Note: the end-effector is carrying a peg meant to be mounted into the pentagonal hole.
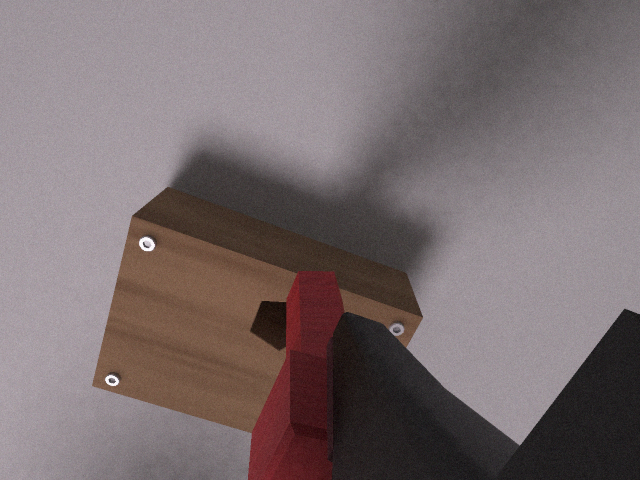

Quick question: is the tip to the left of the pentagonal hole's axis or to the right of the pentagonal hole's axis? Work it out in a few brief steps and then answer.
Tip at [314, 289], pentagonal hole at [280, 324]
Gap along the axis ≈ 5.5 mm
Pushed straight in, it lands at [315, 279]
Its miss has a component of 29.8 px right
Scale that way ≈ 3.74 px/mm
Offset = 29.8 / 3.74 = 8.0 mm
So: right

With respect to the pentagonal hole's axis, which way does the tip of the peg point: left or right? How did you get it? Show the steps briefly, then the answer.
Tip at [314, 289]
30 mm back along its center line: [323, 379]
If it were straight, that would be at [311, 367]
The difference has a component of 13.4 px right
At about 5.31 px/mm, that's 13.4 / 5.31 = 2.5 mm
Its tail end leans asin(2.5 / 30) = 5° that way, so its tip points left
So: left

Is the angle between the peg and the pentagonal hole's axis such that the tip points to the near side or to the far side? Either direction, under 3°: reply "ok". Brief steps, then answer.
Tip at [314, 289]
30 mm back along its center line: [323, 379]
If it were straight, that would be at [311, 367]
The difference has a component of 11.2 px to the far side
At about 4.3 px/mm, that's 11.2 / 4.3 = 2.6 mm
Its tail end leans asin(2.6 / 30) = 5° that way, so its tip points to the near side
So: near side

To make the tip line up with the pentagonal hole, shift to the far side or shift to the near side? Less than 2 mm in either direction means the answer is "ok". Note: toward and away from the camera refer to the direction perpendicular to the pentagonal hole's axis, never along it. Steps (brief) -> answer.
Tip at [314, 289], pentagonal hole at [280, 324]
Gap along the axis ≈ 5.5 mm
Pushed straight in, it lands at [315, 279]
Its miss has a component of 48.6 px to the near side
Scale that way ≈ 3.25 px/mm
Offset = 48.6 / 3.25 = 15.0 mm
So: far side

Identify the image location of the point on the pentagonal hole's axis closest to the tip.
[278, 336]
